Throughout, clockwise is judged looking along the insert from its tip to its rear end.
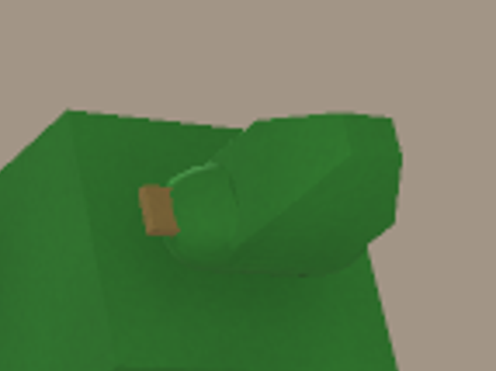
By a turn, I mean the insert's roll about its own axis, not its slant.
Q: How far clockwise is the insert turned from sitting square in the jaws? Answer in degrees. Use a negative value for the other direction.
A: -24
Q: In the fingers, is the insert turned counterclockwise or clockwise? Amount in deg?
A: 24° counterclockwise
